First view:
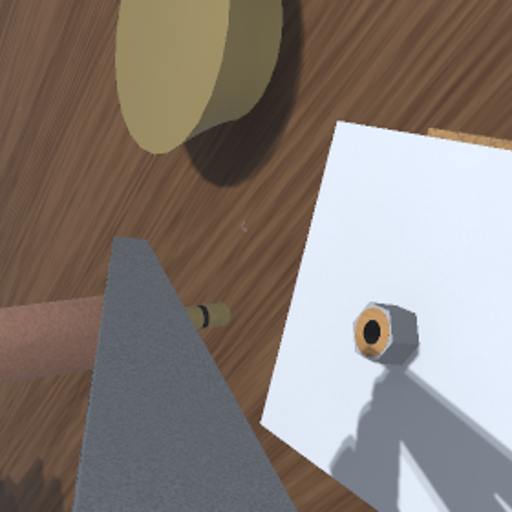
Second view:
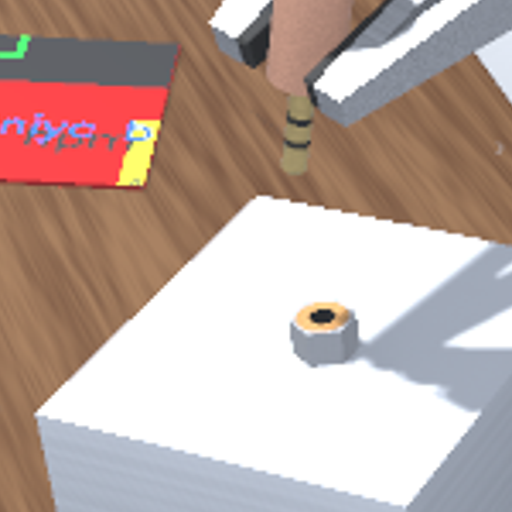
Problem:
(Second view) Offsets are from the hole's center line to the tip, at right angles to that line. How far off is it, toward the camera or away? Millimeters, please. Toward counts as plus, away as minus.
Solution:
+3.4 mm
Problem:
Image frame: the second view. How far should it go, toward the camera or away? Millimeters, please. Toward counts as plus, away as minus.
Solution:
-3.4 mm
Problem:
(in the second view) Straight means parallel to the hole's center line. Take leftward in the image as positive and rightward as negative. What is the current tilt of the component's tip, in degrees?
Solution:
12°
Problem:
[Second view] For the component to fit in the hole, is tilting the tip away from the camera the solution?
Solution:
No
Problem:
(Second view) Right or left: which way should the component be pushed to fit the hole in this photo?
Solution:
It should be pushed to the right.
